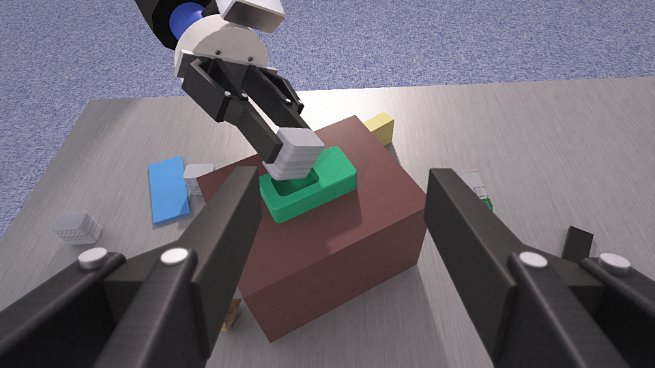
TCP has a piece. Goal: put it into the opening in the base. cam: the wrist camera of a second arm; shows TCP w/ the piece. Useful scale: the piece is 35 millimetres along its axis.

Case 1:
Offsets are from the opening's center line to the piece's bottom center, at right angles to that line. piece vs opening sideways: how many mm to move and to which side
7 mm, right
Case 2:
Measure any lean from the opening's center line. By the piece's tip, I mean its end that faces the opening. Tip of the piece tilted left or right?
Left
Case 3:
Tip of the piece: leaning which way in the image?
Left
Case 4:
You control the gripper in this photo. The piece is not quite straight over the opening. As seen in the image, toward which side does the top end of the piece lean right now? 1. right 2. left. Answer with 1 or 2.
1
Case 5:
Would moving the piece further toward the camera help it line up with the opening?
Yes
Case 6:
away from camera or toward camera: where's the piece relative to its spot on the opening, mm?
away from camera, 3 mm
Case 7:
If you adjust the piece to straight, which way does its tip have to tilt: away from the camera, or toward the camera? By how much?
Away from the camera, 9 degrees
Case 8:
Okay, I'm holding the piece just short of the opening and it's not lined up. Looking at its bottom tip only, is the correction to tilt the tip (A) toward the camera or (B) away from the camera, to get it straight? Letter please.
B
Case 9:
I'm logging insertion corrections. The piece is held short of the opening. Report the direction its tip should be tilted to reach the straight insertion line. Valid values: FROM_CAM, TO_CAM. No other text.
FROM_CAM
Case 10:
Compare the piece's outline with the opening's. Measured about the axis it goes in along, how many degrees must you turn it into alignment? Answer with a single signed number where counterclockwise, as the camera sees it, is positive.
-8 degrees
